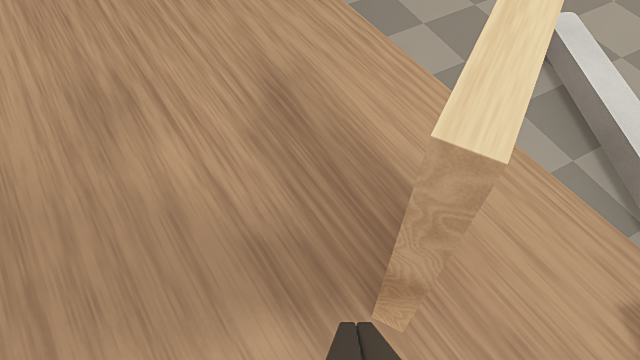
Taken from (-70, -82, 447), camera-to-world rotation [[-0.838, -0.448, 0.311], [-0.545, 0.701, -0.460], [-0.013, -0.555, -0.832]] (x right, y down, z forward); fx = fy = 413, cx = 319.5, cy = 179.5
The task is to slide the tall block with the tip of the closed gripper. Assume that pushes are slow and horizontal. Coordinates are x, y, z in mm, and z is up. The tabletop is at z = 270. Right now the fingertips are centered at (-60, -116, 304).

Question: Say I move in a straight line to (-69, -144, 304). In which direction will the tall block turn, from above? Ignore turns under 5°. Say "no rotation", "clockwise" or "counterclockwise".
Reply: counterclockwise

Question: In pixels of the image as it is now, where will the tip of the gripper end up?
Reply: (416, 281)
